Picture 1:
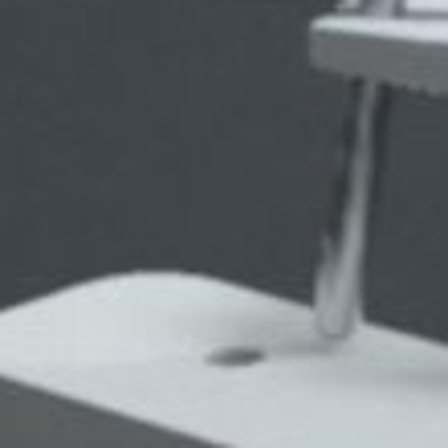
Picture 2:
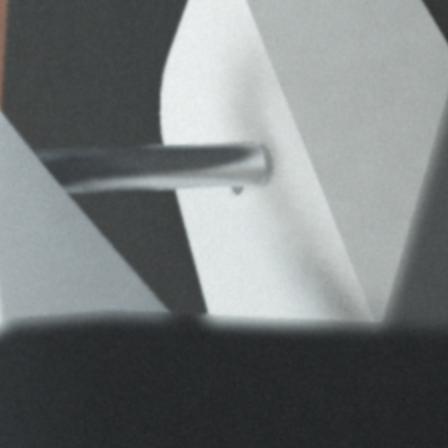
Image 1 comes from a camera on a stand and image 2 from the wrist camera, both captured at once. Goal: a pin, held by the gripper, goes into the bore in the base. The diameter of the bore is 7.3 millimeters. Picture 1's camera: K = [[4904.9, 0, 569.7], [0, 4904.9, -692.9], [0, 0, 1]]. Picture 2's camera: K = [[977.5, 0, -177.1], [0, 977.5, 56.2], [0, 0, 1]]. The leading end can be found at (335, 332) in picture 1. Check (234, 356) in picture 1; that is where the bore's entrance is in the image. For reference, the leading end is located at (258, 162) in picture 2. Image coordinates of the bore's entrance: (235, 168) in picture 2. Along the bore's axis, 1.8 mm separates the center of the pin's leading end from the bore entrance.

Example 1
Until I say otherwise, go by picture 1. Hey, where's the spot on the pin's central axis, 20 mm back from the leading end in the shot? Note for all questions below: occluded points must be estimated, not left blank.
(358, 174)

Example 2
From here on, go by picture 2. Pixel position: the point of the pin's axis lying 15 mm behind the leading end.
(149, 167)

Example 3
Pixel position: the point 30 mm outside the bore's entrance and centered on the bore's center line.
(23, 160)

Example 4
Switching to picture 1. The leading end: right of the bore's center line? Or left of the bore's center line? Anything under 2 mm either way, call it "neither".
Right

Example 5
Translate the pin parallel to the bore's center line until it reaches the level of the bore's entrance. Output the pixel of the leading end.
(335, 347)

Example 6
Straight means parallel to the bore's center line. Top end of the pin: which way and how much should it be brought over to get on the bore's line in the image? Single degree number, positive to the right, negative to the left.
-9°

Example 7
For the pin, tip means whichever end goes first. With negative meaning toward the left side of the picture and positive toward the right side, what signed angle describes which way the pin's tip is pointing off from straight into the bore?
-9°

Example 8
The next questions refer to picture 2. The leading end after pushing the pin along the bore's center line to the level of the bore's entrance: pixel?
(272, 163)

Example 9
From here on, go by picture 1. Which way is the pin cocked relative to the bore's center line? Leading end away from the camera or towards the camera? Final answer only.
Away

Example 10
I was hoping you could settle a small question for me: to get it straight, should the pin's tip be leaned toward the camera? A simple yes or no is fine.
Yes

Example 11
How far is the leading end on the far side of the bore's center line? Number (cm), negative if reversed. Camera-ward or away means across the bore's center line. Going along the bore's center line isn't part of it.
0.19

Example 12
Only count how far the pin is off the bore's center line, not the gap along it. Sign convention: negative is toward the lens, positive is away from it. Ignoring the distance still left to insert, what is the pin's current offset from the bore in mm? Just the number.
1.9

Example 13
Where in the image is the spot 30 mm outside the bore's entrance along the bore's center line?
(228, 109)

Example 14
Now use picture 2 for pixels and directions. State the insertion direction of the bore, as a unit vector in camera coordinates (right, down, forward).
[1.00, 0.04, -0.03]

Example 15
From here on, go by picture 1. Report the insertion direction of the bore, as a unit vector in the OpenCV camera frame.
[0.02, 0.99, 0.12]
